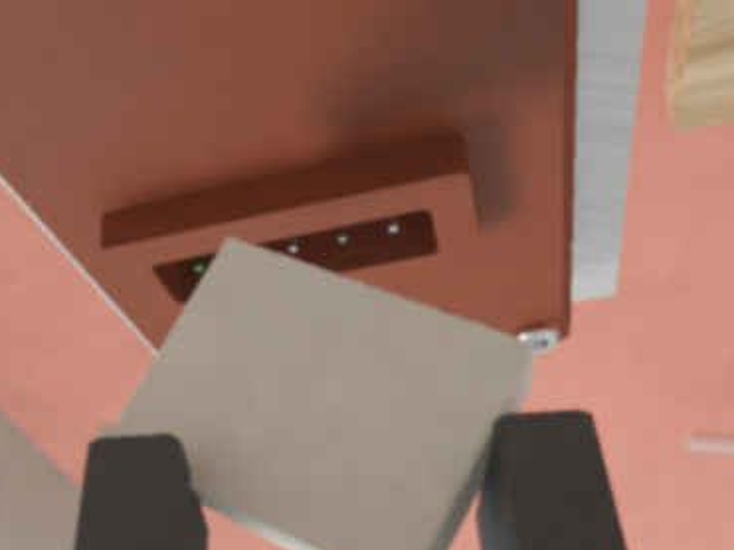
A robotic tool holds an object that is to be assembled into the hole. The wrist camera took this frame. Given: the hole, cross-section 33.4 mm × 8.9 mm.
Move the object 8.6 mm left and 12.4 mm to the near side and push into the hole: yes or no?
No. That move goes the wrong way. Tilt the object's rear end 31° right and 6° to the near side, pivoting on its leading end. Twist it 2° counterclockwise, as seen from its rear end. Move the object 8.6 mm left and 12.4 mm to the far side. Then slide it straight in.
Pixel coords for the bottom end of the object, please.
[376, 306]
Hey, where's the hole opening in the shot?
[293, 259]
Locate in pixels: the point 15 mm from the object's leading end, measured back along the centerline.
[304, 436]
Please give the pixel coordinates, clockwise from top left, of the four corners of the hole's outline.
[148, 266], [430, 207], [440, 253], [177, 304]
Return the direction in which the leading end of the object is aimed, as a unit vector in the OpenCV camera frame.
[0.48, -0.86, 0.18]
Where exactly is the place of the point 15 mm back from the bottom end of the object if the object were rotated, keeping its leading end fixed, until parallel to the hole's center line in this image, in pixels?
[387, 447]
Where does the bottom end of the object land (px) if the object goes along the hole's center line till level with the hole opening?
[366, 183]
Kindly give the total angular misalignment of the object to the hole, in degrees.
31
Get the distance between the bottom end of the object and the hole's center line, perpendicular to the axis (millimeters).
15.1
